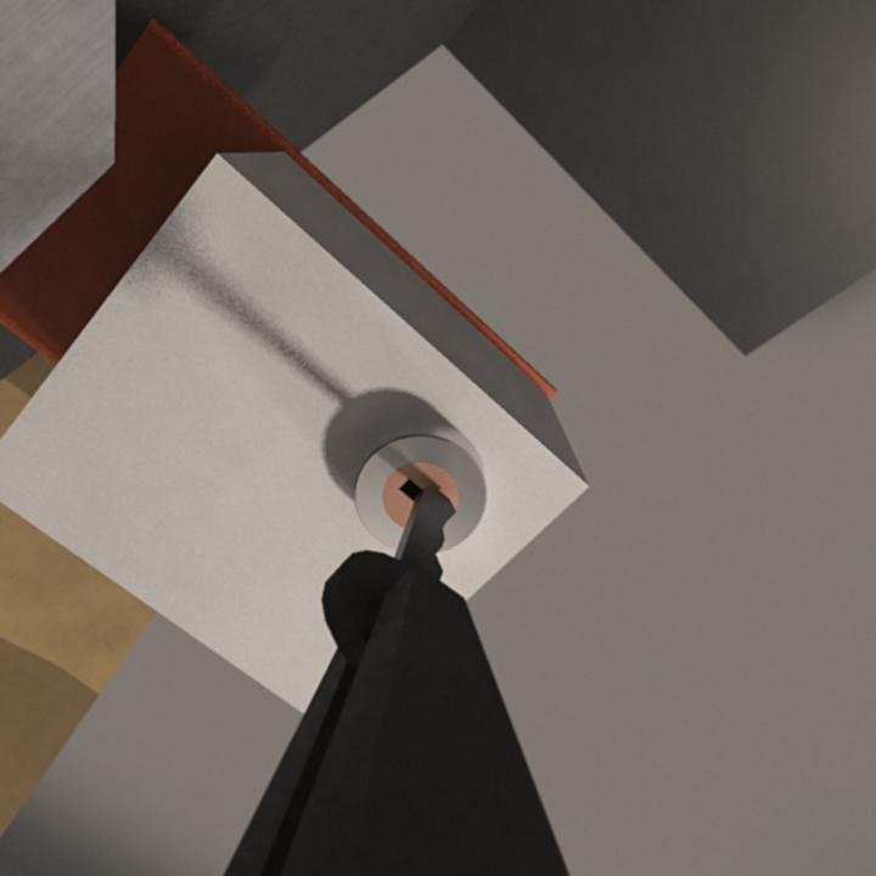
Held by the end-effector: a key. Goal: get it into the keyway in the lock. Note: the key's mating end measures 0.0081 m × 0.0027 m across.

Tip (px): (439, 499)
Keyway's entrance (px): (420, 497)
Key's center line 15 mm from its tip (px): (429, 535)
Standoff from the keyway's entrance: 1.6 mm
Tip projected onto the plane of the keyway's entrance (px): (439, 495)
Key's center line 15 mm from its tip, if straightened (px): (440, 538)
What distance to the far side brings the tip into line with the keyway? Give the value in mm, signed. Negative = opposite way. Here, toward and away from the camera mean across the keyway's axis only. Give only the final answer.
0.4
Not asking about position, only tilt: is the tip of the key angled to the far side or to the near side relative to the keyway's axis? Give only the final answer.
Far side
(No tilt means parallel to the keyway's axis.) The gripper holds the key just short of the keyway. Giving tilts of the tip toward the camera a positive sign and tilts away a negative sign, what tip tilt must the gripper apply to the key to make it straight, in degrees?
+2°
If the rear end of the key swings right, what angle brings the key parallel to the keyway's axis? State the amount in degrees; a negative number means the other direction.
7
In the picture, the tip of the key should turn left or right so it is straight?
left
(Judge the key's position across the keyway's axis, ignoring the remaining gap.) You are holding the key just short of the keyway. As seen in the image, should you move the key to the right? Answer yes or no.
No
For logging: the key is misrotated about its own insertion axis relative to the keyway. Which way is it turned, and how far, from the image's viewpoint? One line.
counterclockwise 3 degrees
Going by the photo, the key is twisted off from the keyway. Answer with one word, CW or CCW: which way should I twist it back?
CW
